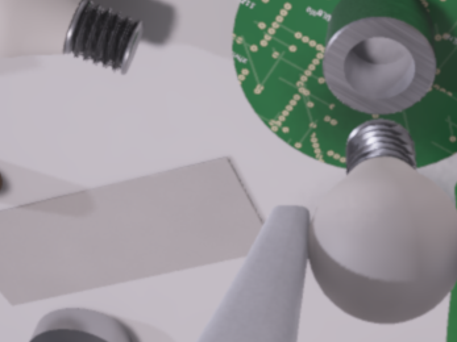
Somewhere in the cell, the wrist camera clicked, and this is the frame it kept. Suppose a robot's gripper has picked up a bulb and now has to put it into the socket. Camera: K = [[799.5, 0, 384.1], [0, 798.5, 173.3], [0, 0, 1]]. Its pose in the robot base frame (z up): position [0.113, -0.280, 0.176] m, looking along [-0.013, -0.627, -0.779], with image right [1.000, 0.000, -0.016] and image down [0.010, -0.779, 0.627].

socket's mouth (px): (379, 68)
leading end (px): (379, 146)
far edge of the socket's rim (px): (378, 98)
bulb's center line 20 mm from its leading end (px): (383, 207)
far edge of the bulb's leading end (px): (378, 174)
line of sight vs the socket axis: 31°
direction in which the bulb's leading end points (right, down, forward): [-0.04, -0.58, 0.82]
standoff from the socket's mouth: 15 mm
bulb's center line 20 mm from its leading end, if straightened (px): (377, 213)
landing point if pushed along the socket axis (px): (381, 105)

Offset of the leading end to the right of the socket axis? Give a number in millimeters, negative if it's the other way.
1

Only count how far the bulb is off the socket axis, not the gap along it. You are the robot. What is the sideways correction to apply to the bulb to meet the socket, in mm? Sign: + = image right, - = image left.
-1 mm

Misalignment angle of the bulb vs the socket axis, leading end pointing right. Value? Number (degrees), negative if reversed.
-3

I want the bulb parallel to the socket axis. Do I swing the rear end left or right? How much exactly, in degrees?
3° left

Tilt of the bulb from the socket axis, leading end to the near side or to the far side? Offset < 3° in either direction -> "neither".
far side

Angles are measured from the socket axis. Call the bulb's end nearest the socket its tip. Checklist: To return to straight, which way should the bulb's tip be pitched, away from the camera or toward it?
The tip should be pitched 4° toward the camera.

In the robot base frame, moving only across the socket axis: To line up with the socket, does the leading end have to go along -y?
no

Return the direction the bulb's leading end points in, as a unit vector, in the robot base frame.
[-0.06, -0.06, -1.00]

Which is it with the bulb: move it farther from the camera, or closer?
Move it closer to the camera, 9 mm.

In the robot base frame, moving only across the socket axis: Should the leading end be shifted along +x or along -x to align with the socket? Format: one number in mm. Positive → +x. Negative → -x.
0

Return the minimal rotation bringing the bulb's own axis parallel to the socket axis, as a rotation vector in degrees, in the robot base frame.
[4, -3, 0]
